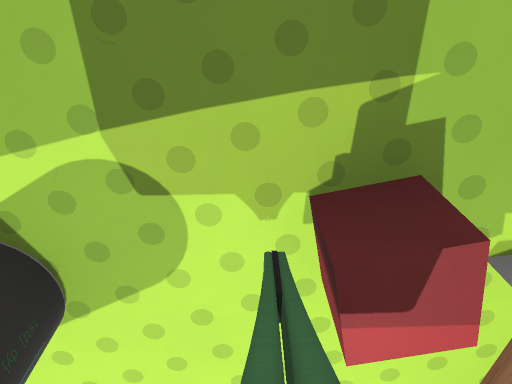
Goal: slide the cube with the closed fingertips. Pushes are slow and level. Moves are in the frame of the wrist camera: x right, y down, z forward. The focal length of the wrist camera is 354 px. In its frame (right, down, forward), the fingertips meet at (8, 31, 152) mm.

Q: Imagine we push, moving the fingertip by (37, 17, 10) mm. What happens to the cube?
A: It slides, and turns counterclockwise by about 20° (seen from above).

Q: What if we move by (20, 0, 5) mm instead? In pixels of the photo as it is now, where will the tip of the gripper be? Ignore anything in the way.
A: (317, 262)

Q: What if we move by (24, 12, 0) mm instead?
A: (329, 292)

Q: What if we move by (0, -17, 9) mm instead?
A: (273, 223)

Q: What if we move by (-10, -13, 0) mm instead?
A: (251, 235)
